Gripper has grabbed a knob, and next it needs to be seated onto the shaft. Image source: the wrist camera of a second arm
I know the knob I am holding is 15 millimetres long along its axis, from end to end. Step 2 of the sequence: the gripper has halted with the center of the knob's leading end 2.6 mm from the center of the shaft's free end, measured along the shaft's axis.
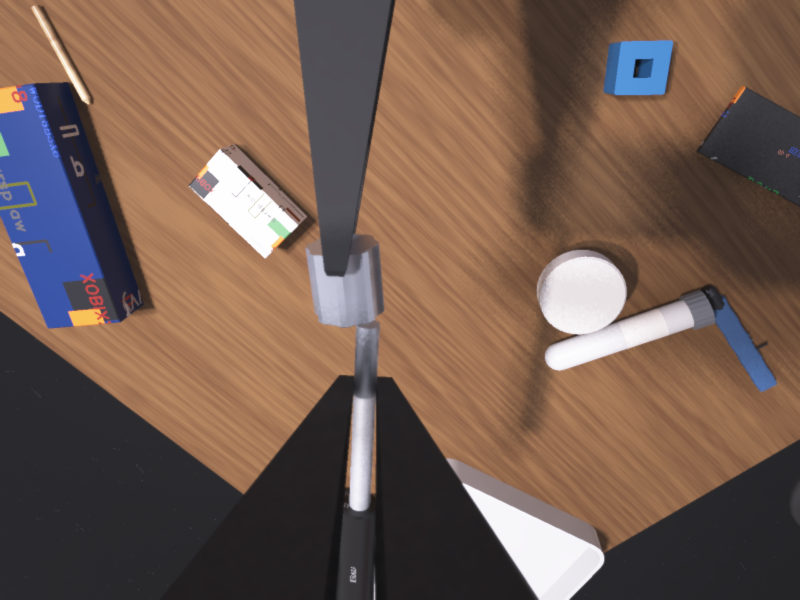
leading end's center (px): (350,312)
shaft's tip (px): (368,323)
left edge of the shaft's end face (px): (356,323)
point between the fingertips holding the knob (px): (338,269)
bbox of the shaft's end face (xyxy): [356, 318, 379, 328]
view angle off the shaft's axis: 66°
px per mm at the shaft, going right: 4.7
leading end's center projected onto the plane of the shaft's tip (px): (349,323)
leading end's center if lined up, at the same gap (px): (368,312)
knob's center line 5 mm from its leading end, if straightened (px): (350,290)
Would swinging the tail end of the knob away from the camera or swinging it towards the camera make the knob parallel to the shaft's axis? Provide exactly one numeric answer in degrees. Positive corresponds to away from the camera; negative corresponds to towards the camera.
3
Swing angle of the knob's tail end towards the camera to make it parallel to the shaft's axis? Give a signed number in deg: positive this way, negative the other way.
-3
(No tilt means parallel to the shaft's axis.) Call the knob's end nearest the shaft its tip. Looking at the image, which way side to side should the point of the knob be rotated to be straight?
Left
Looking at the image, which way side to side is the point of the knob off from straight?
Right
